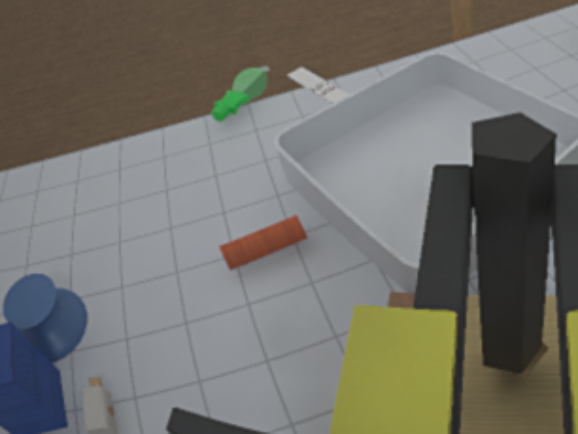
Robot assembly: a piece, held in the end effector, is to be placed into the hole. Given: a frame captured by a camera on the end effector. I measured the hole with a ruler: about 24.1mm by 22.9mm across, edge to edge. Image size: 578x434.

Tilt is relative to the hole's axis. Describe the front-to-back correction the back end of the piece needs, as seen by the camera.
Leaning toward the camera
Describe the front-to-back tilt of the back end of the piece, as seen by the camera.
Leaning away from the camera
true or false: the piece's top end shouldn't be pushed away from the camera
true
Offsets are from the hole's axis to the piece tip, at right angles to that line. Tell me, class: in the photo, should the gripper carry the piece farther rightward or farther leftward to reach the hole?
It should carry it farther rightward.
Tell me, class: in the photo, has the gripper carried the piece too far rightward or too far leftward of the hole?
It has carried it too far leftward.
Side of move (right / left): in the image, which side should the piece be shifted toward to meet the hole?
Right
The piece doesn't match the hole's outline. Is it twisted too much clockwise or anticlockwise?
anticlockwise
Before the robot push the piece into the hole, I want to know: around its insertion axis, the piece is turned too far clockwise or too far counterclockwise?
Too far counterclockwise
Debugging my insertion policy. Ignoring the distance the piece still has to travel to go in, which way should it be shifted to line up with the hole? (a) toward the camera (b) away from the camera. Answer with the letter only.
b
